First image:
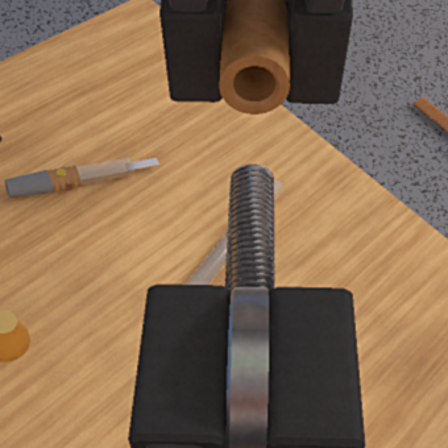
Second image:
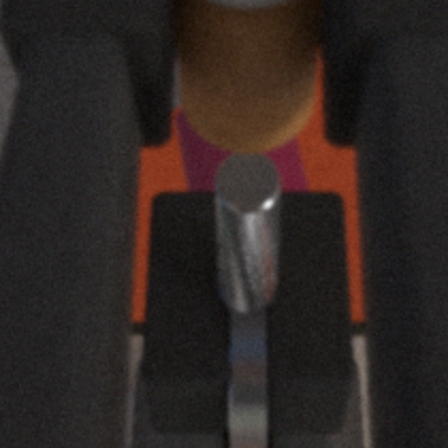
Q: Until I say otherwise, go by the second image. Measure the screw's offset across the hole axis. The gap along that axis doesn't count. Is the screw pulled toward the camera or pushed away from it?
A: pushed
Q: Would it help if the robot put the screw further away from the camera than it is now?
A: No
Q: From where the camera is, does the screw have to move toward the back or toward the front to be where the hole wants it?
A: front
